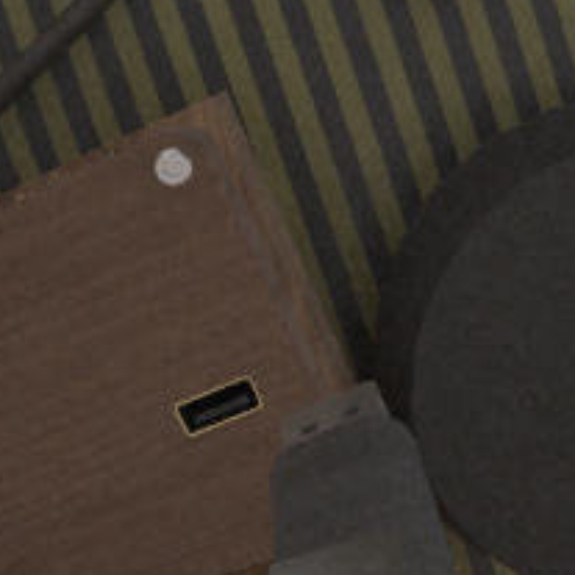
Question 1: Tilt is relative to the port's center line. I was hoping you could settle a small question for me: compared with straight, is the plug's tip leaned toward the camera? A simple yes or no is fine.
Yes

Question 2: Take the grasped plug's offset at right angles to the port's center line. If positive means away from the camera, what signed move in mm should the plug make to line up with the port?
+14 mm

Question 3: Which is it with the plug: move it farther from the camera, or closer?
Move it farther from the camera, 14 mm.

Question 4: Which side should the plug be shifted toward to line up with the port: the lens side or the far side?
the far side

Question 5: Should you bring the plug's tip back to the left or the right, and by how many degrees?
The right, 4°

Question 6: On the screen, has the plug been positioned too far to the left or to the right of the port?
It has been positioned too far to the right.
